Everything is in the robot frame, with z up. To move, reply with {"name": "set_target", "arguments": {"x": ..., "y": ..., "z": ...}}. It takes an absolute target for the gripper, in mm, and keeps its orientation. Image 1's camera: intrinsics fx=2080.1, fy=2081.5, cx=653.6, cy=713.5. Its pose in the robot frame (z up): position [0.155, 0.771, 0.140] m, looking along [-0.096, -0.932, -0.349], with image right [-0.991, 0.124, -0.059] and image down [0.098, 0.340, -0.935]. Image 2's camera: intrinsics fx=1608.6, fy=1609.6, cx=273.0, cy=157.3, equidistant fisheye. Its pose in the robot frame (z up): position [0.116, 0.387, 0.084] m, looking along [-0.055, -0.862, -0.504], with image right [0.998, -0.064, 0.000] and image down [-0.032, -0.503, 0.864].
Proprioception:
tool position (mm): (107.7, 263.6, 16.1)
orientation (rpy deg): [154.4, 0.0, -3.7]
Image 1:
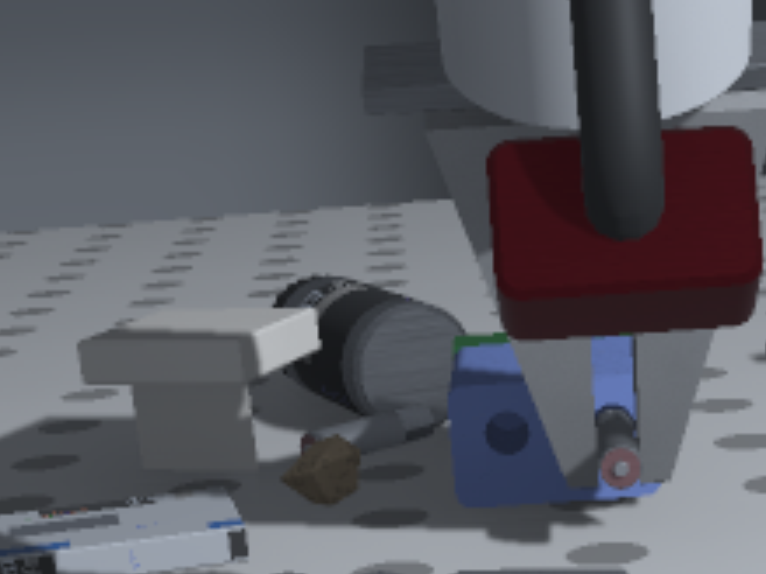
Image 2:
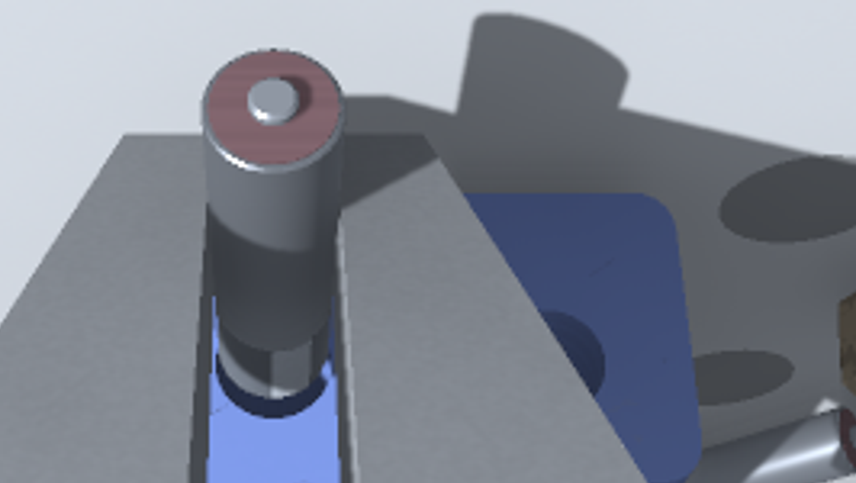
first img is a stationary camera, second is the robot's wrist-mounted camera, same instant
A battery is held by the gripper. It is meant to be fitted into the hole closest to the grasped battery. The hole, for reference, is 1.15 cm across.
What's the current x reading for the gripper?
107.7

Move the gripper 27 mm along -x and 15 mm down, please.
{"name": "set_target", "arguments": {"x": 80.7, "y": 263.6, "z": 1.1}}

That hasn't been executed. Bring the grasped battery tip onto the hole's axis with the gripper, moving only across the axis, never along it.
{"name": "set_target", "arguments": {"x": 107.7, "y": 263.6, "z": 16.1}}
